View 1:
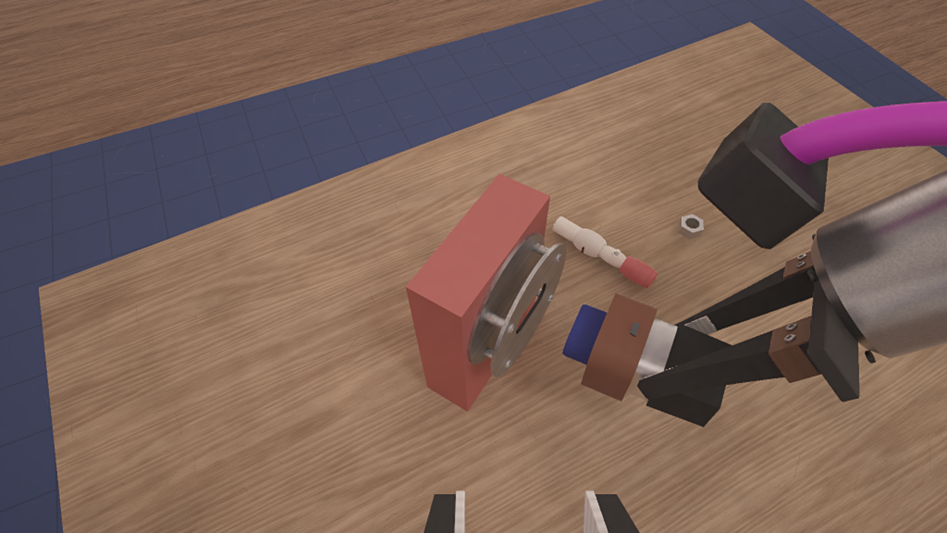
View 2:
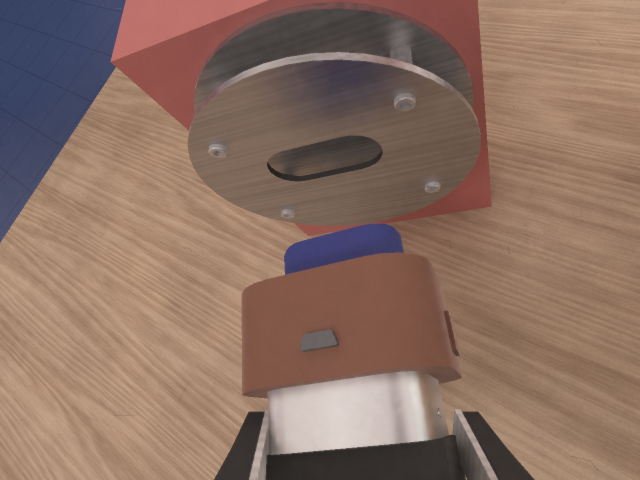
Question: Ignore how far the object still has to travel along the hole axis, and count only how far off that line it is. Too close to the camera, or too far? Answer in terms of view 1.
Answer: Too far.
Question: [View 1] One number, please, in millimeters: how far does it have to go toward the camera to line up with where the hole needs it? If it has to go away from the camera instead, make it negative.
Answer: +5 mm
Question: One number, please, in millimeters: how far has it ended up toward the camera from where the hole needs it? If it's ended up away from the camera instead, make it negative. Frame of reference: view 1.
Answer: -5 mm
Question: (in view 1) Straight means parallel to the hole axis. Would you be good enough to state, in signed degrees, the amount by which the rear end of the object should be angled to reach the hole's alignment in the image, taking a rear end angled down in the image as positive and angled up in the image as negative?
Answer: +6°
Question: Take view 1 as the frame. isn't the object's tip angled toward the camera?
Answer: yes
